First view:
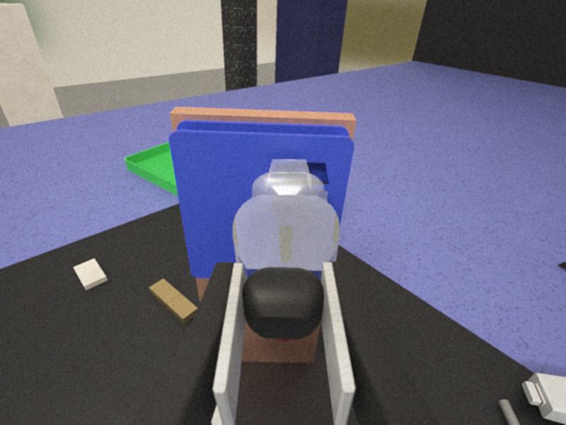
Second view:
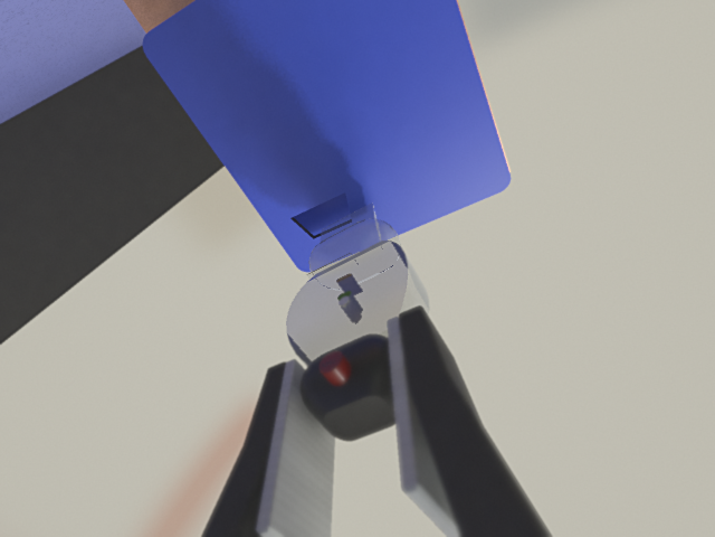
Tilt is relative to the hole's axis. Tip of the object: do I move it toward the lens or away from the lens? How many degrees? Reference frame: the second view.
Toward the lens, 4°
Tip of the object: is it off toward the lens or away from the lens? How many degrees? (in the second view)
Away from the lens, 4°
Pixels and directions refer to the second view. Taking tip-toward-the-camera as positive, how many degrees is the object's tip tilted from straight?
-4 degrees
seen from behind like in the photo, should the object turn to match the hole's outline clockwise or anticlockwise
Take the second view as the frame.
clockwise
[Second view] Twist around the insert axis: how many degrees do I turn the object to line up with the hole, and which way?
3°, clockwise
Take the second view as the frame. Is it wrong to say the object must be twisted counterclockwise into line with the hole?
Yes
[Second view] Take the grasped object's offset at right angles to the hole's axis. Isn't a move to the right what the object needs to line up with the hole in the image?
No
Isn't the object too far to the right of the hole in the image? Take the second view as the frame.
Yes
